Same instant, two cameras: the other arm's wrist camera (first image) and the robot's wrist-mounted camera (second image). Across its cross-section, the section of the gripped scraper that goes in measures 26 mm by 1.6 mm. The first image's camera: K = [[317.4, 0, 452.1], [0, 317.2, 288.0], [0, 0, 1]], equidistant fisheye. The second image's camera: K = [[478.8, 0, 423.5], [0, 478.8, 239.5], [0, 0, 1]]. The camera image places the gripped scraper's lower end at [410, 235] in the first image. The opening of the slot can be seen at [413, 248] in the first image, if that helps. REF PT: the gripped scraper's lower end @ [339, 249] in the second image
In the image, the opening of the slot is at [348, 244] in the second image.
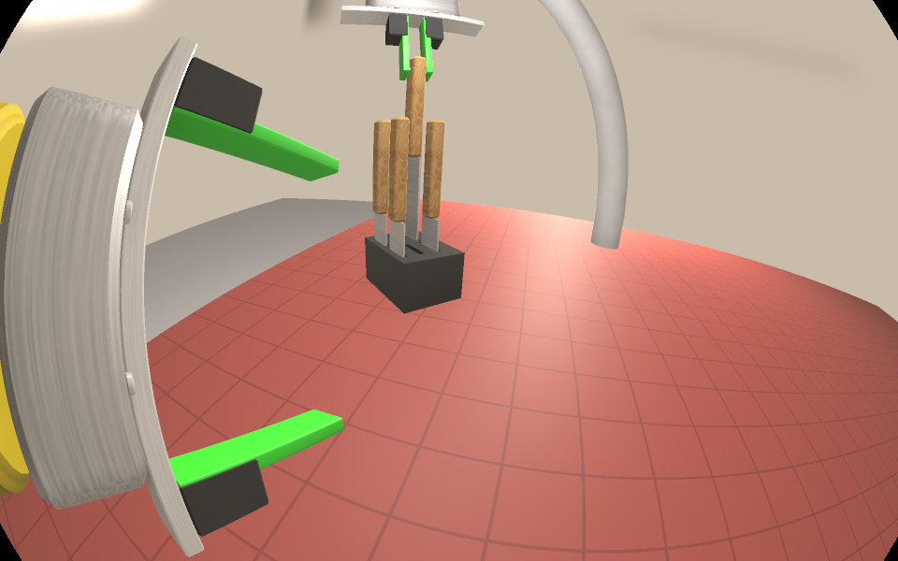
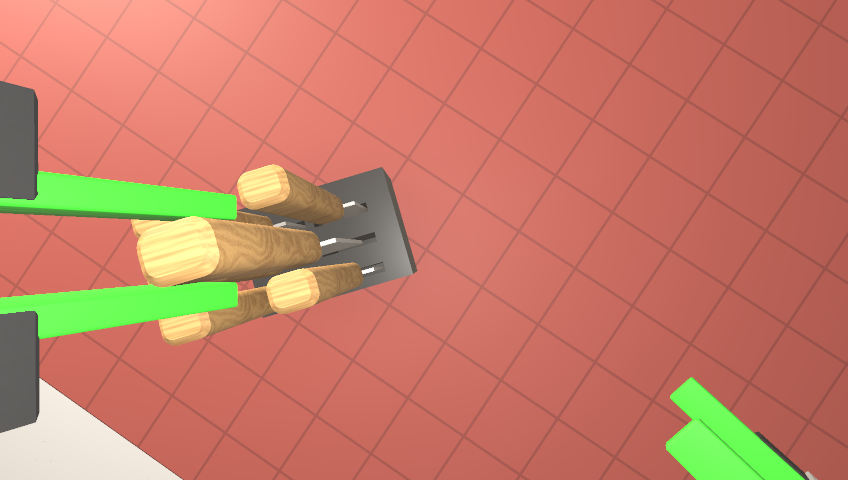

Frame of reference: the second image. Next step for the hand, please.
Shift the gripped scraper 2 mm to the right and 3 mm toward the top of the picture. Then guide it straight in.

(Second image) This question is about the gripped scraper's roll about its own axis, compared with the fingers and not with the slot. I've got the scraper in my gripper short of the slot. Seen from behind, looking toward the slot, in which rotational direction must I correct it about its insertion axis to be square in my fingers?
Clockwise

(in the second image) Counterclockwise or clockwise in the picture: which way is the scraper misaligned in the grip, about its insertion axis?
counterclockwise
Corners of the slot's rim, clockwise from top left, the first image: [403, 244], [408, 244], [425, 253], [419, 254]
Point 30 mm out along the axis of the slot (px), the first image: [414, 215]
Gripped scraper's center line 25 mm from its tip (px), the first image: [410, 206]
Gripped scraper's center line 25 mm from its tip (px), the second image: [328, 249]
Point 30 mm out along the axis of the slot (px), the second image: [336, 243]
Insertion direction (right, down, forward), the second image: [0.04, 0.02, 1.00]
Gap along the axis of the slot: 12 mm
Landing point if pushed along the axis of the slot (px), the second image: [344, 249]
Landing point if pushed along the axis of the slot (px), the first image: [410, 248]

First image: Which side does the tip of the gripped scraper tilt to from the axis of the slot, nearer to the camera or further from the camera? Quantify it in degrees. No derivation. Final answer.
0°
